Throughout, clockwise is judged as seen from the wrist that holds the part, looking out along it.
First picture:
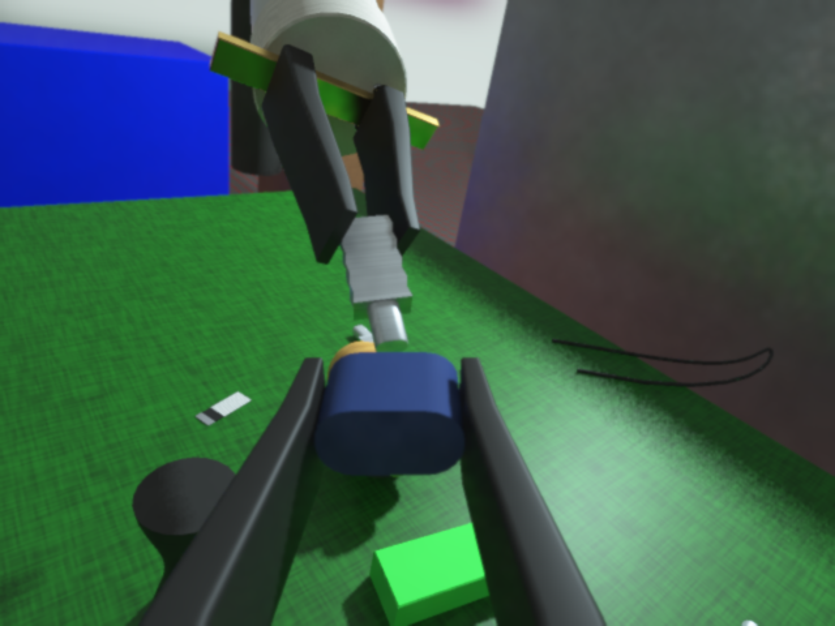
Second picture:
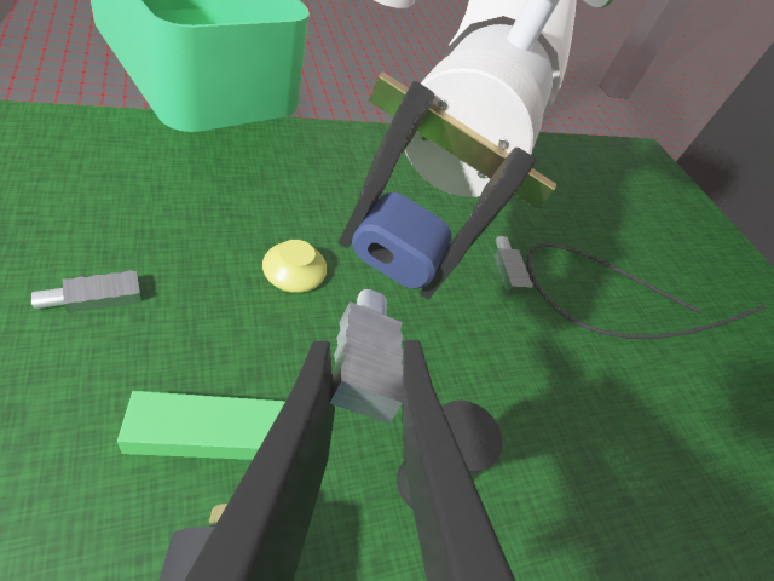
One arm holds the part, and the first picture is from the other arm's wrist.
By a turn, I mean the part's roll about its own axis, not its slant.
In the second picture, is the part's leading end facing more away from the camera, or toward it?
Away

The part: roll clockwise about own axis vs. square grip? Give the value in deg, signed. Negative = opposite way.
+25

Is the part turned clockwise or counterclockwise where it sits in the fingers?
Clockwise
